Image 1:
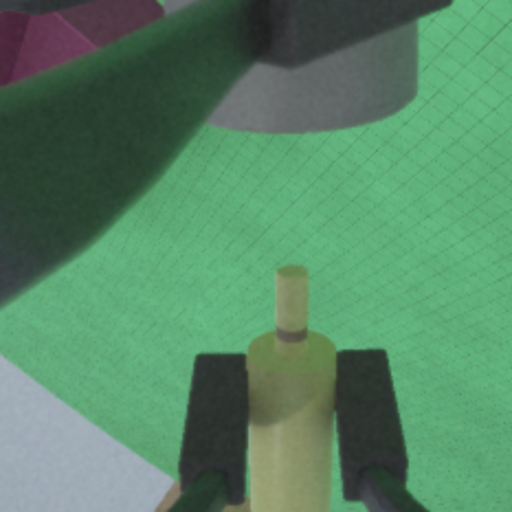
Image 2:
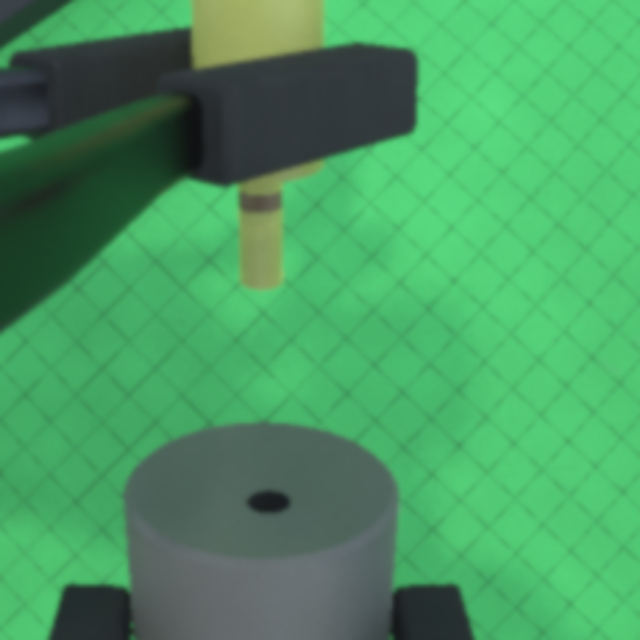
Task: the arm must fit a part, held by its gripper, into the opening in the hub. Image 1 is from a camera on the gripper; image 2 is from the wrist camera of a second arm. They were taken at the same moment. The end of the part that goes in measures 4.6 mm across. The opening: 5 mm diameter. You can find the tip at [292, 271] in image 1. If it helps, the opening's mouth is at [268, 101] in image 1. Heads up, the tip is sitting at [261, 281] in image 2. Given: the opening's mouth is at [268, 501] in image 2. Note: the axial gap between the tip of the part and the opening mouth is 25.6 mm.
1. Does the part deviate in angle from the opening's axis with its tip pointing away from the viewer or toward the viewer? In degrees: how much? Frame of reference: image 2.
3° away

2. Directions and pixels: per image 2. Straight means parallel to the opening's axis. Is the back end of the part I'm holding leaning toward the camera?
Yes.

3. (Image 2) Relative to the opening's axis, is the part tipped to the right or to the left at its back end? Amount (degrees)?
1° left

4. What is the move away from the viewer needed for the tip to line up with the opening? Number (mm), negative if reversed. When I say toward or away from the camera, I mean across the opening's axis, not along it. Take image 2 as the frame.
-2.9

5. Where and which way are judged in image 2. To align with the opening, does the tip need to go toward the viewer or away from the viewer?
Toward
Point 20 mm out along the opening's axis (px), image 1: [272, 242]
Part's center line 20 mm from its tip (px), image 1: [291, 388]
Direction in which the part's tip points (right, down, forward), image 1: [-0.01, -0.98, -0.19]
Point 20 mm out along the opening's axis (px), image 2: [268, 341]
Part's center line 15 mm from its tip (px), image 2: [259, 145]
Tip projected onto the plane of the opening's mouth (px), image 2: [262, 488]
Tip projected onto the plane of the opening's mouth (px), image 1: [287, 96]
